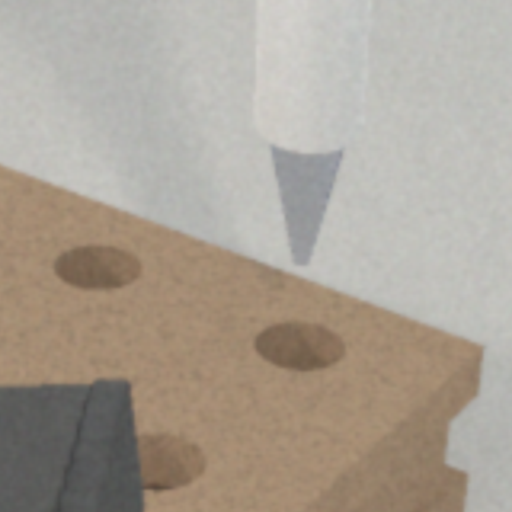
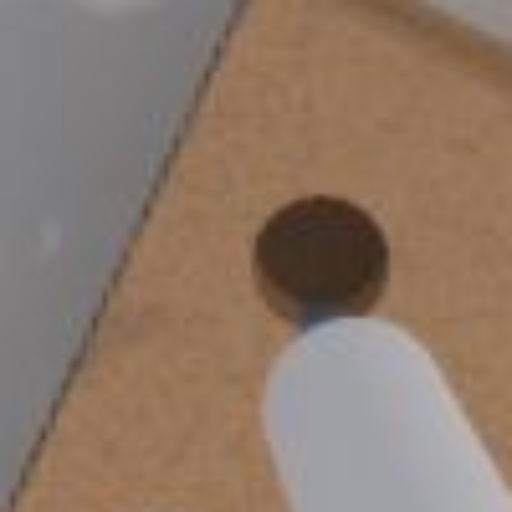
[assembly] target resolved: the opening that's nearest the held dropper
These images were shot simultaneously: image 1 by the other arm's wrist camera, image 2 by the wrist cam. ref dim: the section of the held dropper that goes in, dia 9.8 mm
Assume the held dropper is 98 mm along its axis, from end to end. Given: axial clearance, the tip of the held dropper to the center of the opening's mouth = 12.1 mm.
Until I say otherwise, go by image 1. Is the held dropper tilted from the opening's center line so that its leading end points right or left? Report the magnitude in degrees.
1° right

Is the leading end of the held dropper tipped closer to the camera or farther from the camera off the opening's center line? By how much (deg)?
8° farther

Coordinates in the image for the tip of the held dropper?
x=301, y=261

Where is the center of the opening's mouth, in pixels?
x=300, y=345

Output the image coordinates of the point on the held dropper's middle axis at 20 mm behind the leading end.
x=307, y=130

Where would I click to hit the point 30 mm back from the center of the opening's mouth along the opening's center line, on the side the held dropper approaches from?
x=314, y=135

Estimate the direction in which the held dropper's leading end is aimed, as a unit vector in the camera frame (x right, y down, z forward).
[-0.07, 0.73, 0.68]

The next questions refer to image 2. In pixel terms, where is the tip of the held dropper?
x=311, y=315

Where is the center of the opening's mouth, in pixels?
x=320, y=264

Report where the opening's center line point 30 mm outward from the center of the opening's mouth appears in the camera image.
x=316, y=382

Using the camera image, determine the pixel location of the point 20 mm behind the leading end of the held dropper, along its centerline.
x=349, y=399

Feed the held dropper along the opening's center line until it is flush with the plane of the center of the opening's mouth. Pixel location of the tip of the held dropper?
x=313, y=271

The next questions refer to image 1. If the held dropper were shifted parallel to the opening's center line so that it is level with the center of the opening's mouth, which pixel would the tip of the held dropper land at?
x=296, y=342
